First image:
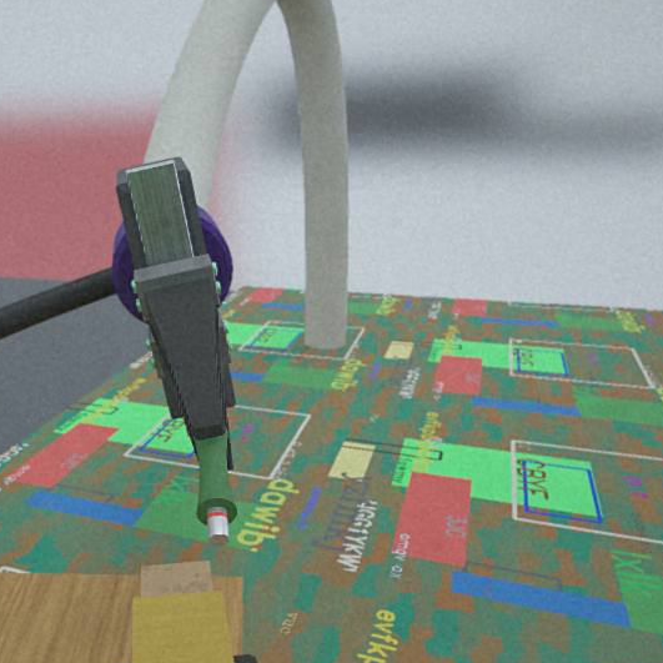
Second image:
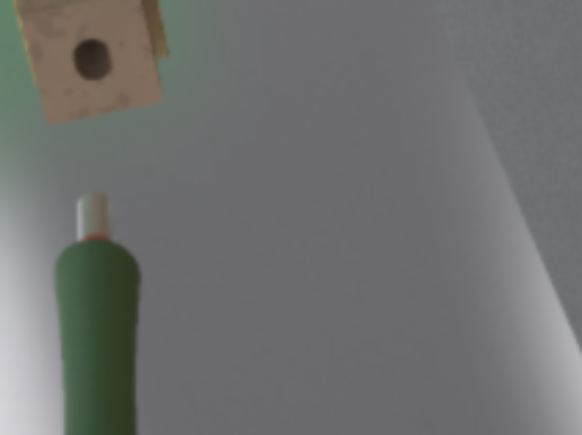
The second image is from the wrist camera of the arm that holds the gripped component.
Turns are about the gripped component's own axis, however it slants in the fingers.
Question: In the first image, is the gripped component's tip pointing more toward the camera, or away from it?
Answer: toward
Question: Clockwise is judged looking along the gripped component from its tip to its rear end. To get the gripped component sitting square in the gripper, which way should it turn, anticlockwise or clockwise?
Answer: anticlockwise
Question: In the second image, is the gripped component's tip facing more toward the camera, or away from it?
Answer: away
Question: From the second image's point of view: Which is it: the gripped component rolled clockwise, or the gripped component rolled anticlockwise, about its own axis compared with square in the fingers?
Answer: anticlockwise
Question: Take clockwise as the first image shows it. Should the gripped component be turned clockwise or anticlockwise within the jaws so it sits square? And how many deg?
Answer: 8 degrees anticlockwise
